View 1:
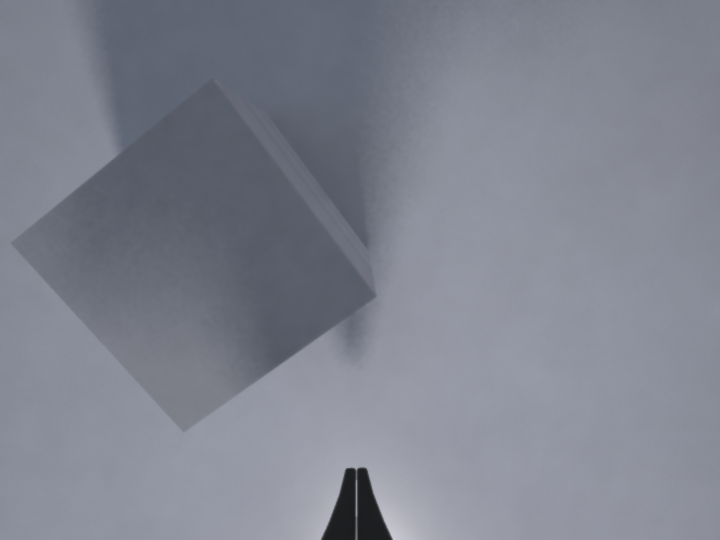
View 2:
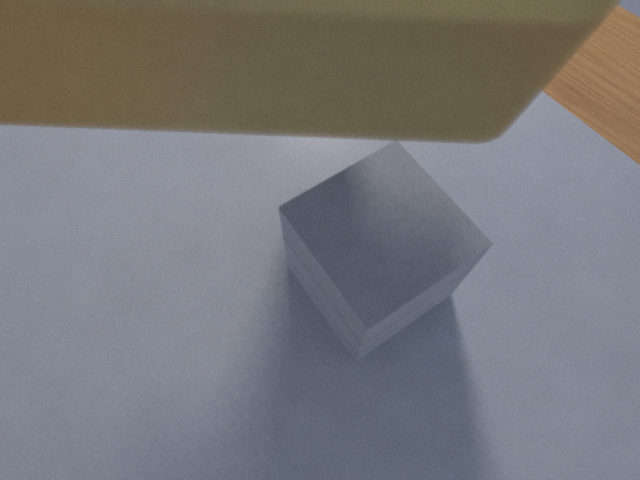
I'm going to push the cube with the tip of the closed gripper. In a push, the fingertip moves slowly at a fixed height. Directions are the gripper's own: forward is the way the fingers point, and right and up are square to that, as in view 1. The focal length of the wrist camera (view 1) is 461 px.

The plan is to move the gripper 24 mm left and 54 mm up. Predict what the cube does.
It slides along with almost no turn.

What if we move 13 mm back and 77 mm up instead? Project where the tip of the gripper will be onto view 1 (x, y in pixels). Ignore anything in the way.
(354, 216)

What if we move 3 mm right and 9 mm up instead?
(365, 454)

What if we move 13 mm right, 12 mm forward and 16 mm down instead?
(396, 501)

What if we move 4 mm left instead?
(342, 483)

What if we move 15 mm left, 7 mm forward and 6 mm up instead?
(307, 448)
